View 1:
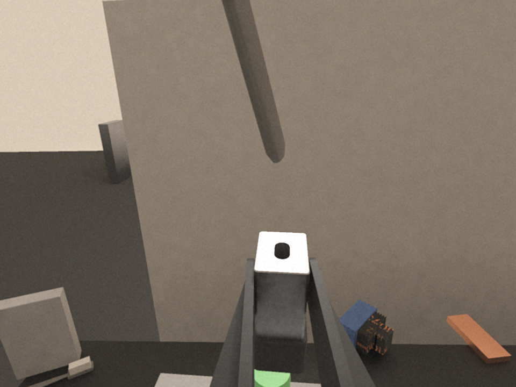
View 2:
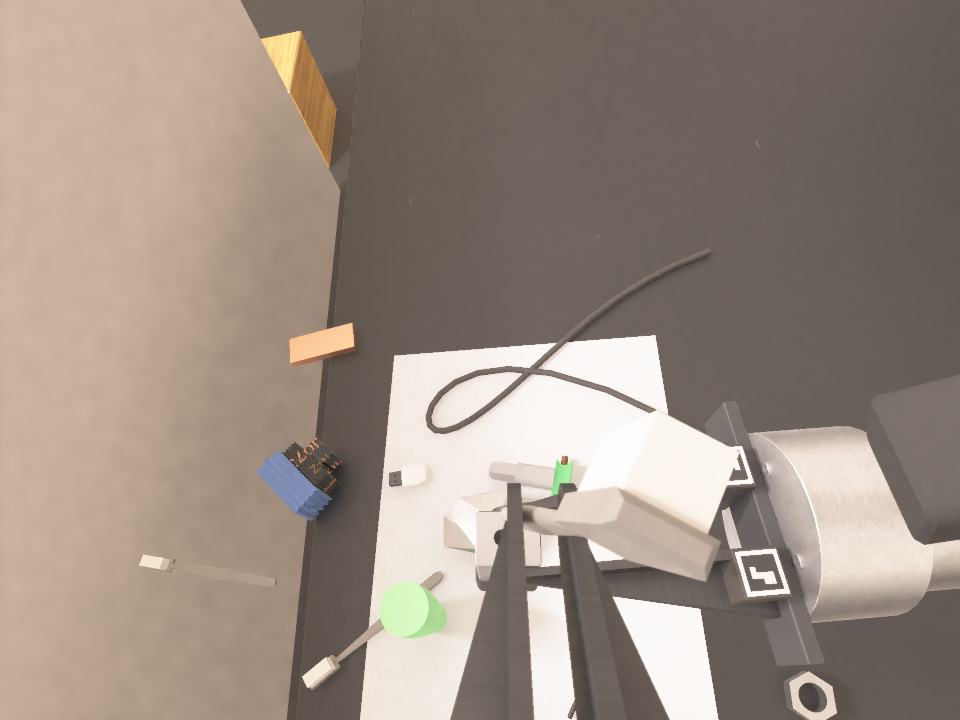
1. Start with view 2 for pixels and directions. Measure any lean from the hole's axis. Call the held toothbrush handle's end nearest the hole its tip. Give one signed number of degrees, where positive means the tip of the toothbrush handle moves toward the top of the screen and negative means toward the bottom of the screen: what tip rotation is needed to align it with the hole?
-14.7
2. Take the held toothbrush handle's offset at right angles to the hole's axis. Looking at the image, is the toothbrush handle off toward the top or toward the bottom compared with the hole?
It's off toward the bottom of the image.
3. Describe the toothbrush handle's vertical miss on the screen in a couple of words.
Too far down
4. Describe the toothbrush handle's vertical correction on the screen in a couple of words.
Move it up
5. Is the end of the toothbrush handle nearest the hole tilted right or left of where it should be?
left
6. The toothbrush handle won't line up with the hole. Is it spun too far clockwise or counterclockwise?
It's spun 26.9° too far clockwise.
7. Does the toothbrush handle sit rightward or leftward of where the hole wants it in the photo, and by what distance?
Rightward, 1 mm
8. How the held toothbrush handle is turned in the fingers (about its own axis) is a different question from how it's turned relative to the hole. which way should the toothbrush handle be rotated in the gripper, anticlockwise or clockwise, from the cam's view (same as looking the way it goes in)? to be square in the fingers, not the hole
anticlockwise
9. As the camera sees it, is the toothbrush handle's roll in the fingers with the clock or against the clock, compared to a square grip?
with the clock
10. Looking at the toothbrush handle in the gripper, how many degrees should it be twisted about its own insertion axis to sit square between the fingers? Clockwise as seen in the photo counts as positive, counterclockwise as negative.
-27.6°
